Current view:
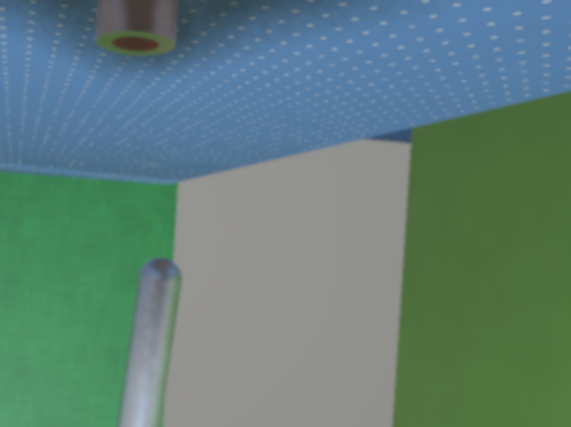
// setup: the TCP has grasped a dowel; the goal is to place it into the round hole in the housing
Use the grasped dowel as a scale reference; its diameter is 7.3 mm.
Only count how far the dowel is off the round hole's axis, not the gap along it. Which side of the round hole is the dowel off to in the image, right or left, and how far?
Right, 7 mm

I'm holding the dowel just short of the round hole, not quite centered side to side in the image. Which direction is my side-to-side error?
Rightward.

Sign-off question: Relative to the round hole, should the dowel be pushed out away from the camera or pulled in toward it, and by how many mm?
Out away from the camera, 4 mm

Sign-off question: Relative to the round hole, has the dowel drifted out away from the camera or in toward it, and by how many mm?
In toward the camera, 4 mm

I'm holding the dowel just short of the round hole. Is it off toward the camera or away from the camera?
It's off toward the camera.

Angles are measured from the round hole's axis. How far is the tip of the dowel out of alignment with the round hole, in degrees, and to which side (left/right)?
5 degrees, right

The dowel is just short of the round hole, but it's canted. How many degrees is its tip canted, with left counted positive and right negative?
-5°
